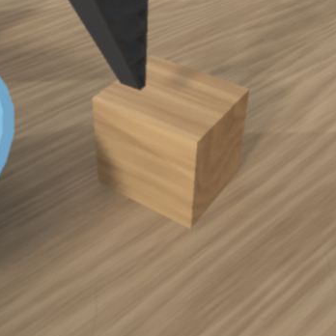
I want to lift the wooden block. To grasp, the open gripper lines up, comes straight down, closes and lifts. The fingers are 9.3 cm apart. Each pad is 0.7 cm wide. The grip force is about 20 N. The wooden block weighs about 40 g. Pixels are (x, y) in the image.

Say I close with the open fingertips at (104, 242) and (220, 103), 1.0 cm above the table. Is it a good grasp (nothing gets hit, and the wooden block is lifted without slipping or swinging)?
Yes.
